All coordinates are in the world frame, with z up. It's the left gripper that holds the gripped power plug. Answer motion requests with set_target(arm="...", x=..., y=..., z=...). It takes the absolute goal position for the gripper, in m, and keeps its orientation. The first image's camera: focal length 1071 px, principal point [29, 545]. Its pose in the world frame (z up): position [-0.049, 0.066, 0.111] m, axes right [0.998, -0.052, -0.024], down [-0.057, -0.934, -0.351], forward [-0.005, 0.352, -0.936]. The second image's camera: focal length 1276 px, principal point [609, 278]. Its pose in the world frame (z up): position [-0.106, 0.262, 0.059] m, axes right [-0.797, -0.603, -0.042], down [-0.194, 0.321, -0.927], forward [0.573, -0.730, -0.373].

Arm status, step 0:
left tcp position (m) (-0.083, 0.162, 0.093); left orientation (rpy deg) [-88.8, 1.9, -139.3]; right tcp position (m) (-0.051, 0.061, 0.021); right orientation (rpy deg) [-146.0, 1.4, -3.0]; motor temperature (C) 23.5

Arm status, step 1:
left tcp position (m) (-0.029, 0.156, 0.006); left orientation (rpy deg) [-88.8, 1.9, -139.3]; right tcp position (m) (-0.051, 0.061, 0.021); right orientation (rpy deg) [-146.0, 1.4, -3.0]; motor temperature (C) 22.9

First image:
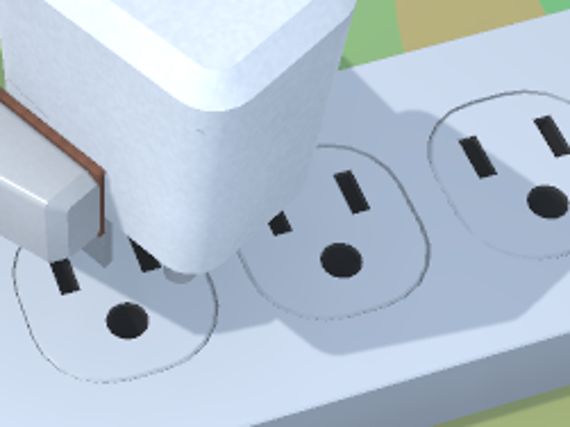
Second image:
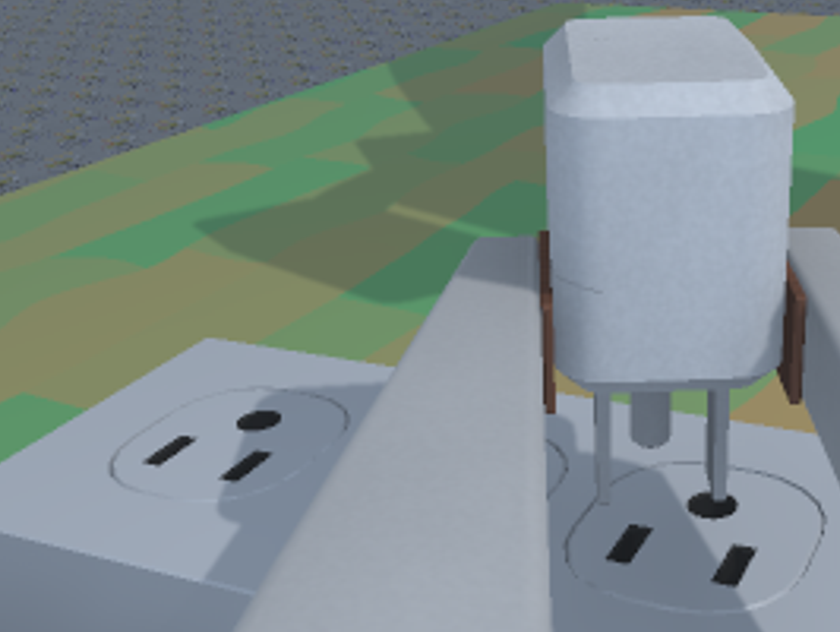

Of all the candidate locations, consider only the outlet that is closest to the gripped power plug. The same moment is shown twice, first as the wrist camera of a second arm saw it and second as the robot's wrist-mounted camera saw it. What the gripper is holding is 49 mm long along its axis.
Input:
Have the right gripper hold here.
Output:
set_target(arm="right", x=-0.051, y=0.061, z=0.021)
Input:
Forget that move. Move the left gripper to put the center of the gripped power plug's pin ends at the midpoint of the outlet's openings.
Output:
set_target(arm="left", x=-0.034, y=0.155, z=-0.002)
